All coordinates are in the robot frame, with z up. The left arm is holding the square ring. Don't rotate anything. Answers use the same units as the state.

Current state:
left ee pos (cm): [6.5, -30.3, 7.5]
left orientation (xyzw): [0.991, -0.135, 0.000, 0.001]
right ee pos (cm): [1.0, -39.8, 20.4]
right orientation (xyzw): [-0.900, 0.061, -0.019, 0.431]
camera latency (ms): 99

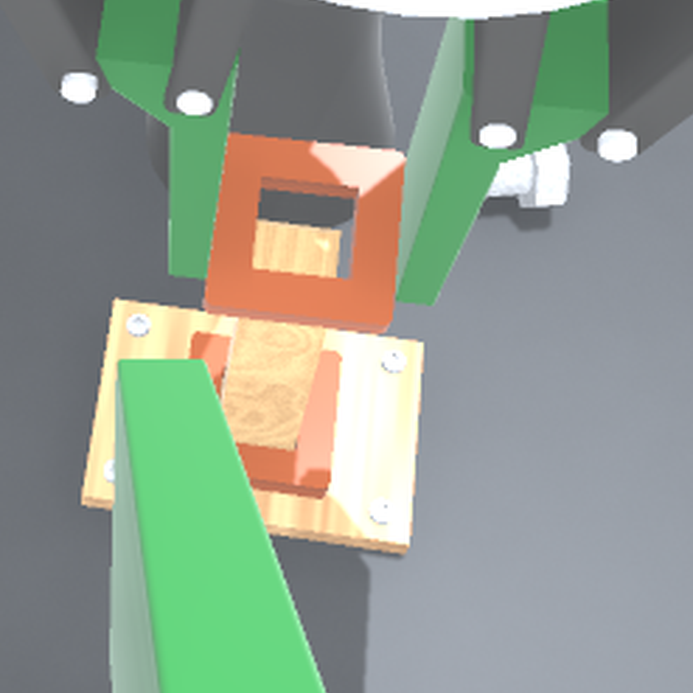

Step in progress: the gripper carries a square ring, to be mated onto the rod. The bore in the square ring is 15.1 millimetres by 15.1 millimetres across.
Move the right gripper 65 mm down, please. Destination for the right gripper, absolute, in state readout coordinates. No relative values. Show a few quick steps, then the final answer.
Now at [1.0, -39.8, 20.4]
Move by [0.0, 0.0, -6.5]
x: 1.0 + 0.0 = 1.0
y: -39.8 + 0.0 = -39.8
z: 20.4 - 6.5 = 13.9
Answer: [1.0, -39.8, 13.9]
